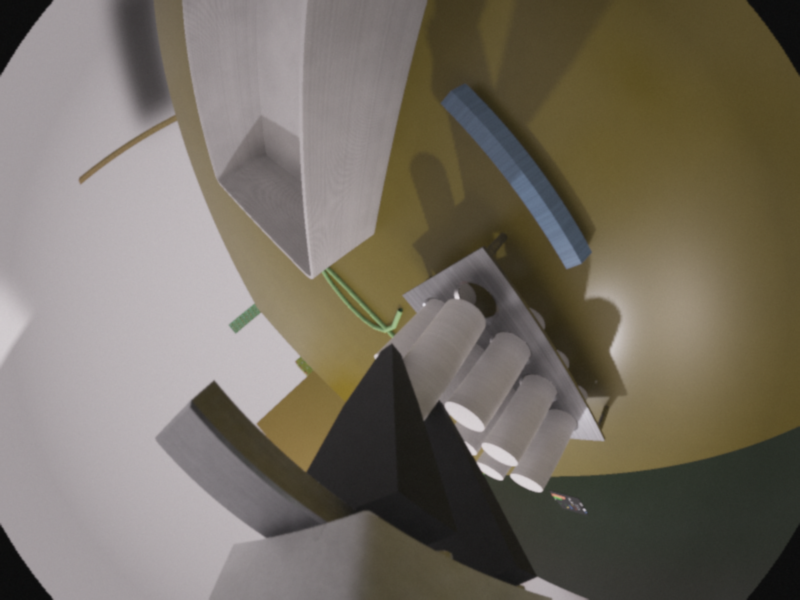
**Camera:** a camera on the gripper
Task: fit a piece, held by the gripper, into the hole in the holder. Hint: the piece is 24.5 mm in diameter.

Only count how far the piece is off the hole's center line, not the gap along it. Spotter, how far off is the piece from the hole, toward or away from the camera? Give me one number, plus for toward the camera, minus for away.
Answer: +1.4 mm
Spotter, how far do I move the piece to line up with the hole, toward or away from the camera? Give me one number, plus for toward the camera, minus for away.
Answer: -1.4 mm
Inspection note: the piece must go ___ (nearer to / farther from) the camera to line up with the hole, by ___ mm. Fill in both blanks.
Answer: Farther from, 1.4 mm
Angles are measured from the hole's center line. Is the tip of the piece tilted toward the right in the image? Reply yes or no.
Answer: no
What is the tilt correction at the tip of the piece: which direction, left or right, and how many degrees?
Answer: Right, 5°
